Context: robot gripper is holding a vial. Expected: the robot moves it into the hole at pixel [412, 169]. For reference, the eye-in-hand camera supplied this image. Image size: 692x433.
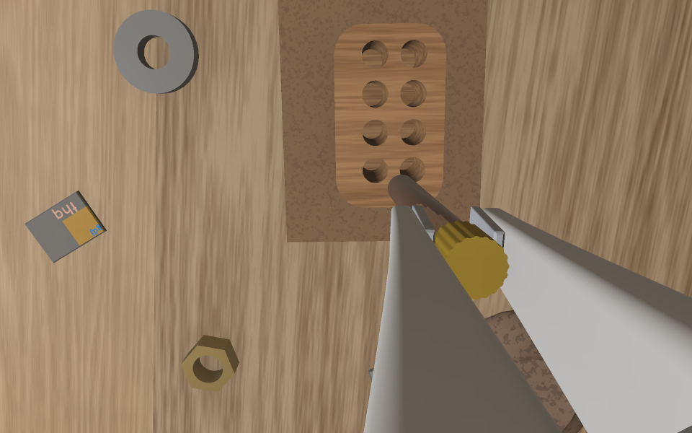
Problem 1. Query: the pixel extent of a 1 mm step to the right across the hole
2.3
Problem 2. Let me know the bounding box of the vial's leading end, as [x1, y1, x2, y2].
[388, 175, 413, 200]
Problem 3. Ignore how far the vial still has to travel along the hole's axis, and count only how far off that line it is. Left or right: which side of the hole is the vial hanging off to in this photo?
left
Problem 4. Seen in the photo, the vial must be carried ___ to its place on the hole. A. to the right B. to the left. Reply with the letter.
A
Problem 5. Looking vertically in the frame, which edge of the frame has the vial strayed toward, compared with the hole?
The bottom edge
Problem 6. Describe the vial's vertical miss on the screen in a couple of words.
Too far down
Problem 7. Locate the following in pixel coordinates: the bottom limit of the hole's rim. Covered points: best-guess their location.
[412, 182]
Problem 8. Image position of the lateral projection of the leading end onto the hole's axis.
[426, 185]
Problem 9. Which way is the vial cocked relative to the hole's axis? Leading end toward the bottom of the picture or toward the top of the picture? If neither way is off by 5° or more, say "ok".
ok
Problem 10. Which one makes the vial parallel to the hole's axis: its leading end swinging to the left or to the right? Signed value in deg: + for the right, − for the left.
+2.8
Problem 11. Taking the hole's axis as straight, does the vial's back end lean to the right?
yes
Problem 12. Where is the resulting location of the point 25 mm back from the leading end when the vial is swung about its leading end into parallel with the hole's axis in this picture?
[408, 201]
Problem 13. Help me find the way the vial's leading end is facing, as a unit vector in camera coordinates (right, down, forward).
[-0.05, -0.21, 0.98]
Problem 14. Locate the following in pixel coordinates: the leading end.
[401, 187]
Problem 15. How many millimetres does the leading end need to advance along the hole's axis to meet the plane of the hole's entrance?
Can't tell exactly from nearly end-on: roughly 40 to 65 mm. A look from the side would settle it.
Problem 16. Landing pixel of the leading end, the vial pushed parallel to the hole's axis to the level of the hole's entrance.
[391, 171]
